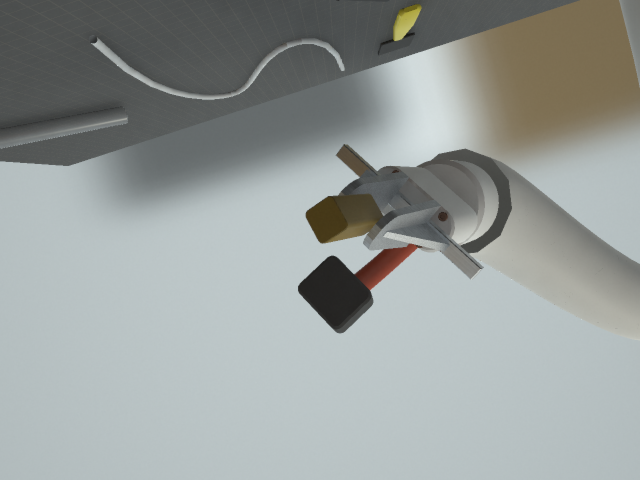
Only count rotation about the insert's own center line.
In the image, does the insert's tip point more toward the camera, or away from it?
toward
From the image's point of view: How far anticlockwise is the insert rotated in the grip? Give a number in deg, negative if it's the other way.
-18.2
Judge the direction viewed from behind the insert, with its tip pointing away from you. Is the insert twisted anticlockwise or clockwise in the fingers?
anticlockwise
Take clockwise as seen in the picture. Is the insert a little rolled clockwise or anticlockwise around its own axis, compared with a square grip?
clockwise
